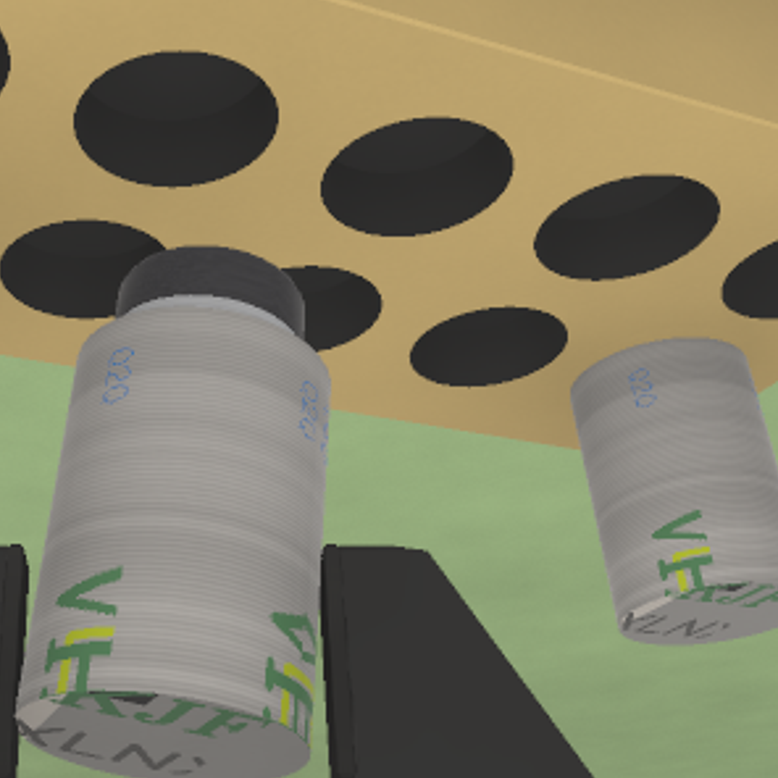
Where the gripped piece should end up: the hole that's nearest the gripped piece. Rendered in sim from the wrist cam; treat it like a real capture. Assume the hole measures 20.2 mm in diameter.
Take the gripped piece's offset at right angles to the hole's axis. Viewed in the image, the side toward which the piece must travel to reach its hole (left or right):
Left

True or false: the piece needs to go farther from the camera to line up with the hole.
False

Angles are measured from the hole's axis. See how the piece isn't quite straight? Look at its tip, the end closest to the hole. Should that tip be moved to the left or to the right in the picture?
Left

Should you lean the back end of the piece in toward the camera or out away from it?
away

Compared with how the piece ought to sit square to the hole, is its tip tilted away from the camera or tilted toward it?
Away from the camera
